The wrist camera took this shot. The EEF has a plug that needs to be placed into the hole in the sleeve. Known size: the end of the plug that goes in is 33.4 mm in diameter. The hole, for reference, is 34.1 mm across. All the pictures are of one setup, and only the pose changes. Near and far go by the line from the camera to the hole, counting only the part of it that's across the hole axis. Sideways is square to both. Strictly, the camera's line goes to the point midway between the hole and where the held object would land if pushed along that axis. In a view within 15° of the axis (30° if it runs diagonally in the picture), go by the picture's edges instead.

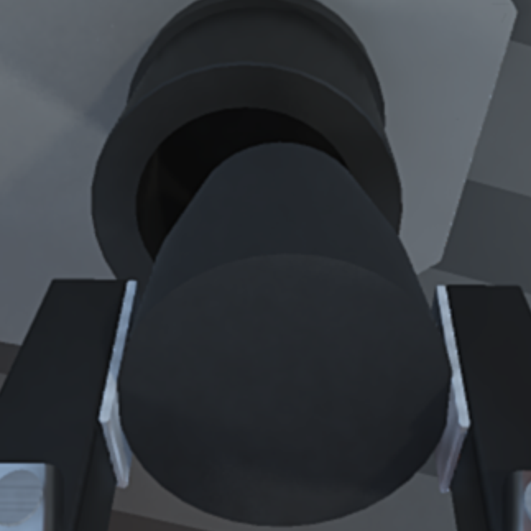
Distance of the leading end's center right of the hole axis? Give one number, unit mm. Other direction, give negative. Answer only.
5.1
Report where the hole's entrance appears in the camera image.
[247, 212]

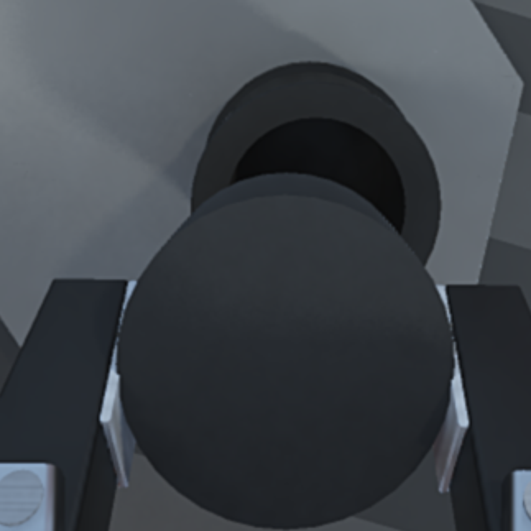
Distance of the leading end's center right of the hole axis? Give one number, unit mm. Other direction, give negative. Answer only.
-5.4
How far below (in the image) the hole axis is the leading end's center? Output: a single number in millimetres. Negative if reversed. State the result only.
1.6
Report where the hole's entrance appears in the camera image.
[316, 206]

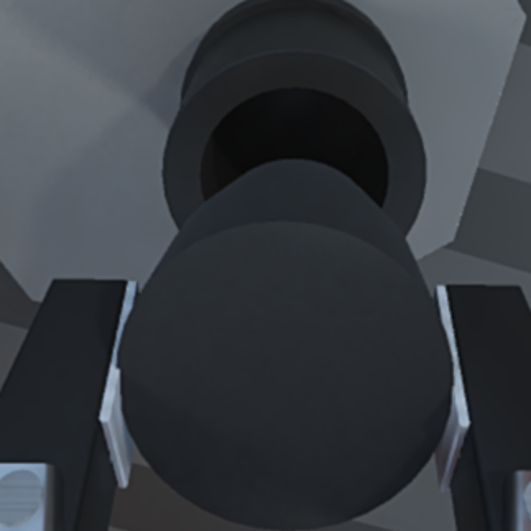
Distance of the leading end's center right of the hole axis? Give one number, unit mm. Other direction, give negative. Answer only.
0.0
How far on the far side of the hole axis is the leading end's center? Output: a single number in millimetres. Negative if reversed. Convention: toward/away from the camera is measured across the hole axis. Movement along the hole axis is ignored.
0.2
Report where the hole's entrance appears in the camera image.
[294, 177]

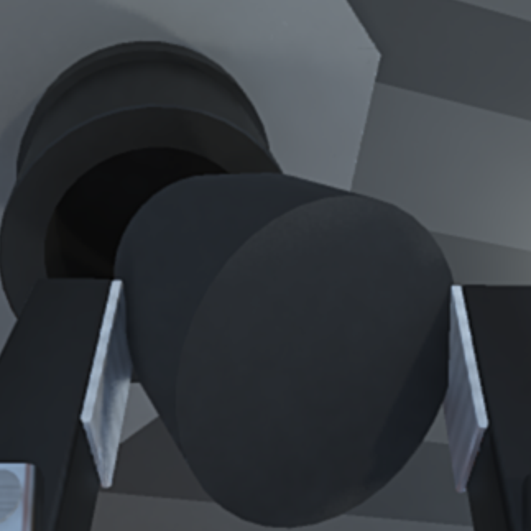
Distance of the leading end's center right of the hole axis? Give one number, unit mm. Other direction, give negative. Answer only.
6.5
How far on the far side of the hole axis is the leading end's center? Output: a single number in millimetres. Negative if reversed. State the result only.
-1.6
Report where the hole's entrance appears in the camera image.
[154, 249]

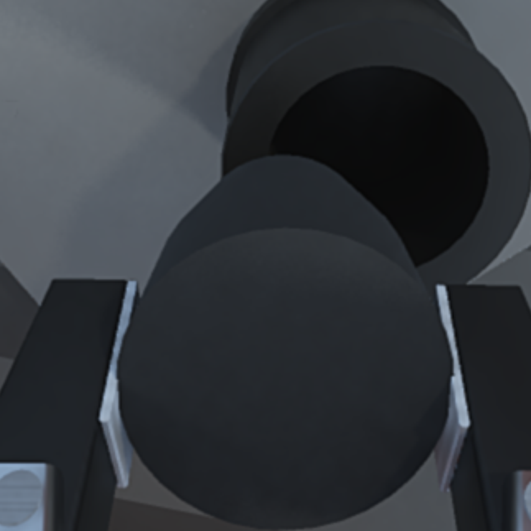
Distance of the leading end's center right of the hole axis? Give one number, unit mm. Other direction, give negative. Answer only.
-15.5
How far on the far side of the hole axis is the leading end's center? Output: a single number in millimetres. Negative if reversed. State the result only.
6.9
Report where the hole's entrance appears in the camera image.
[377, 173]

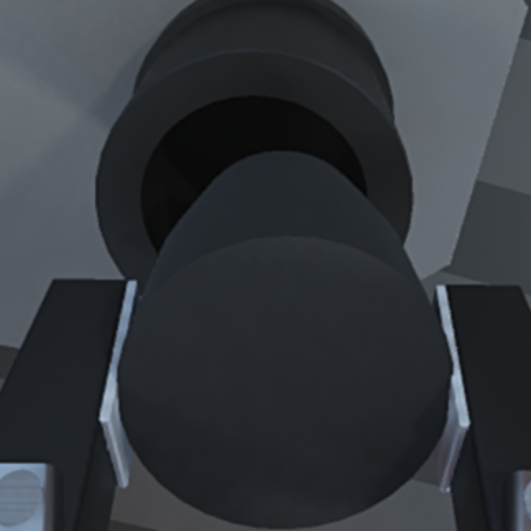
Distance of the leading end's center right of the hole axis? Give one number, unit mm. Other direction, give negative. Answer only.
4.2
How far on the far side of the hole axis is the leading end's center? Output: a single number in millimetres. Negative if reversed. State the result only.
4.1
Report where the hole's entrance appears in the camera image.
[254, 203]

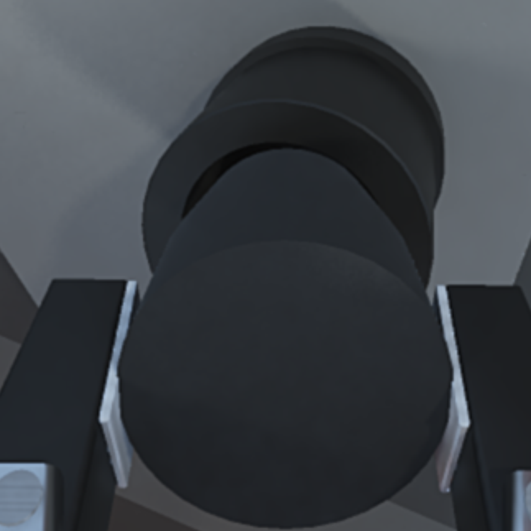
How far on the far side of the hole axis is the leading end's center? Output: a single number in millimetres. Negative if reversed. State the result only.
-5.8
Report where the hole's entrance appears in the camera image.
[282, 242]

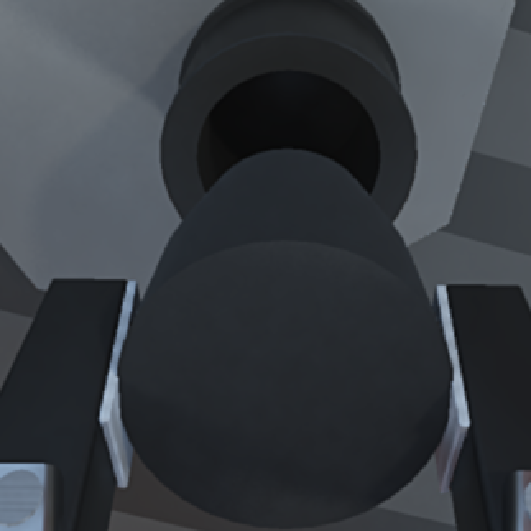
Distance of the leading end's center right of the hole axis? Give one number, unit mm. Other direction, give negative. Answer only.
0.0
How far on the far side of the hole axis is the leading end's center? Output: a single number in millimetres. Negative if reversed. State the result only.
0.0
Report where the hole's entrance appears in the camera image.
[288, 158]
